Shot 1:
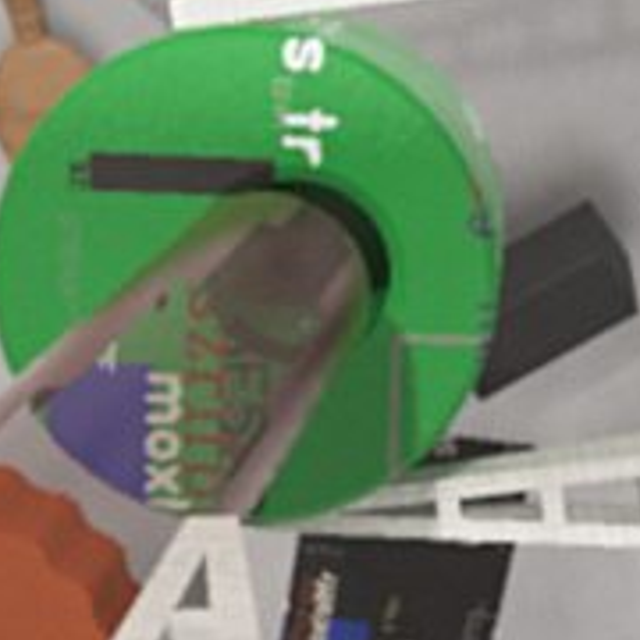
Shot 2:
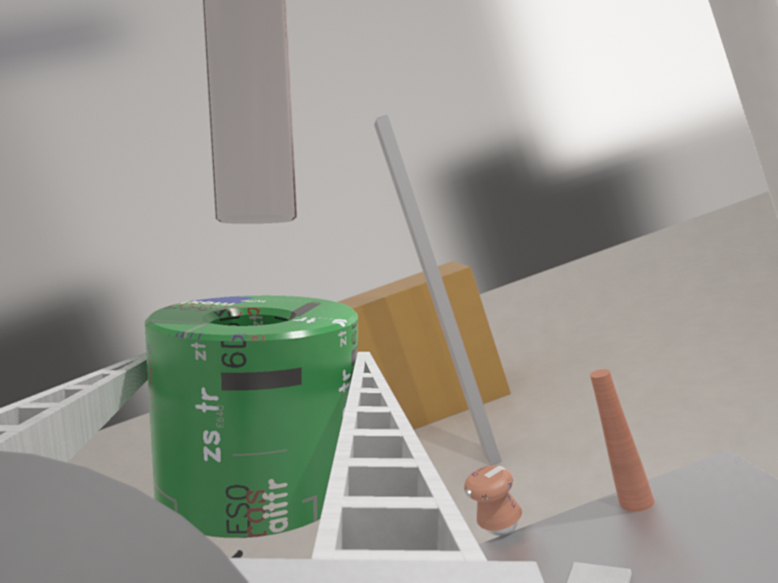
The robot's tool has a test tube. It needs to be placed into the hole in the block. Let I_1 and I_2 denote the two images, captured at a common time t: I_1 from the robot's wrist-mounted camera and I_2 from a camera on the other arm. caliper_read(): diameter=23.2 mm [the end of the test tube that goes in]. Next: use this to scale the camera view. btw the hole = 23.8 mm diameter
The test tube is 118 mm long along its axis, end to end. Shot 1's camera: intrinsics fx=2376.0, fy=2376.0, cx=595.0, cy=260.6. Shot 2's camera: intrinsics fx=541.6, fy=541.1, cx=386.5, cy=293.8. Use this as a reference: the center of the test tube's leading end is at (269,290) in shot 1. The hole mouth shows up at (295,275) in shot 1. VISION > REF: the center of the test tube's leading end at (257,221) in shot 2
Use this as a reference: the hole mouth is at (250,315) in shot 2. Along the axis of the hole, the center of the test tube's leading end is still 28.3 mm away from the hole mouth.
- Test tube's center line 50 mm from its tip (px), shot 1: (164,414)
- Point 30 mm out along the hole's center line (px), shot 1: (268,317)

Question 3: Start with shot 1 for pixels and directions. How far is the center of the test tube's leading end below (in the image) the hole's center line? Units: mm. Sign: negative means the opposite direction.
-3
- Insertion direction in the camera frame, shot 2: [-0.02, 0.99, 0.16]

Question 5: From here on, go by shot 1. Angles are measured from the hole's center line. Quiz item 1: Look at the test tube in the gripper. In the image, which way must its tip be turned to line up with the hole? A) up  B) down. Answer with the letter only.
B

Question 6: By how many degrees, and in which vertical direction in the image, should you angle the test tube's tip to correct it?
3.9° down
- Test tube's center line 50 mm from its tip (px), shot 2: (247,45)
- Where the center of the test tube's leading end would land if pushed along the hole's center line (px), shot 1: (294,254)
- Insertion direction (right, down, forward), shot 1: [-0.03, -0.15, 0.99]
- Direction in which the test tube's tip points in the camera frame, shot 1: [0.06, -0.22, 0.97]
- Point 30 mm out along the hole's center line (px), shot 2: (248,215)
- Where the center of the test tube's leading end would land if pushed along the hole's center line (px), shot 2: (258,316)

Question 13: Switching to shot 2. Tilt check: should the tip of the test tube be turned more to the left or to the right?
left

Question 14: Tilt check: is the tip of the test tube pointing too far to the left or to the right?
right
